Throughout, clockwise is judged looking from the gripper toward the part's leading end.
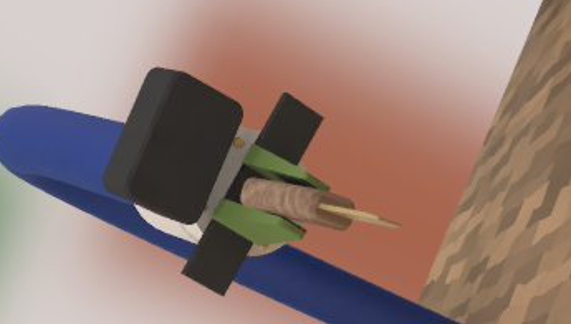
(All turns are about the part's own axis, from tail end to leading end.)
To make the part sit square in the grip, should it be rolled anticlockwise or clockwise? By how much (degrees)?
12.9° anticlockwise
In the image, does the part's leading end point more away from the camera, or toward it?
toward
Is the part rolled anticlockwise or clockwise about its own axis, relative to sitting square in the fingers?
clockwise
